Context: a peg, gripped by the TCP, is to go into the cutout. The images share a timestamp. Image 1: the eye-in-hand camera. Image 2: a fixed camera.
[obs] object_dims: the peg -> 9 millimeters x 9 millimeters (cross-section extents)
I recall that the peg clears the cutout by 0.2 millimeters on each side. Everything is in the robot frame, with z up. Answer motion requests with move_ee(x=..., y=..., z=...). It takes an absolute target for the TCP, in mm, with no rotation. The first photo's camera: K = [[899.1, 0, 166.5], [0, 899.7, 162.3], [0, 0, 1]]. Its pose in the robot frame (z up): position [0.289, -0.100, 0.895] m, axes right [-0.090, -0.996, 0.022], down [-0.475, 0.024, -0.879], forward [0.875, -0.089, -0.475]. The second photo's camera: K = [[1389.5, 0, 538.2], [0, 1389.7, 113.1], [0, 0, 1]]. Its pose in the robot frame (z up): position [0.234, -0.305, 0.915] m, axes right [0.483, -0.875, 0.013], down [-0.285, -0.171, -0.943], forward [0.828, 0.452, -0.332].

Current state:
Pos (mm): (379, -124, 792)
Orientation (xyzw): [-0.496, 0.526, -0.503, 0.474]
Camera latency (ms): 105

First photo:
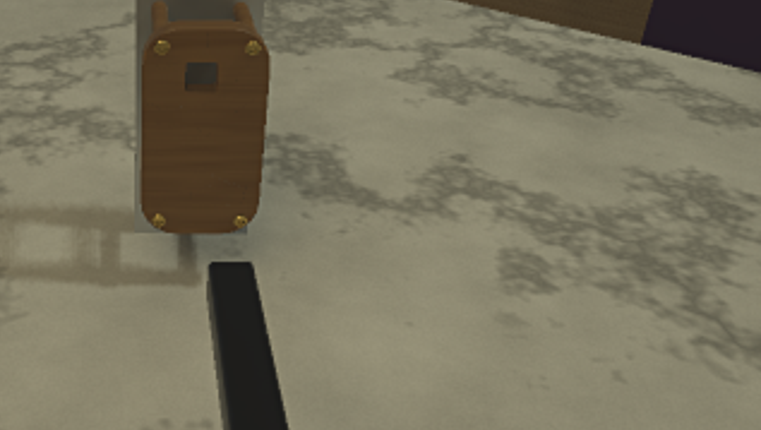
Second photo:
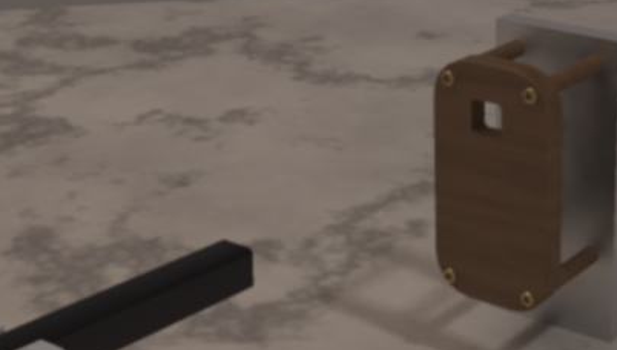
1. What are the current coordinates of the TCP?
(379, -124, 792)

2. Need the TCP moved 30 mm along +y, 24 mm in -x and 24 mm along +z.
move_ee(x=355, y=-94, z=816)
